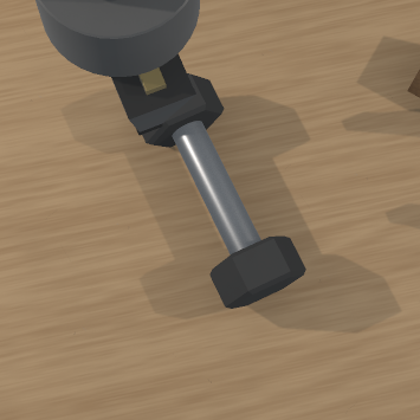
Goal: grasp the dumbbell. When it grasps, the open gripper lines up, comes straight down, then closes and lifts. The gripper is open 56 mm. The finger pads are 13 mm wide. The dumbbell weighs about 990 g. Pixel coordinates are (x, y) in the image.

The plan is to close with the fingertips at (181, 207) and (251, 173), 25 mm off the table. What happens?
It's held firmly, and lifts cleanly.
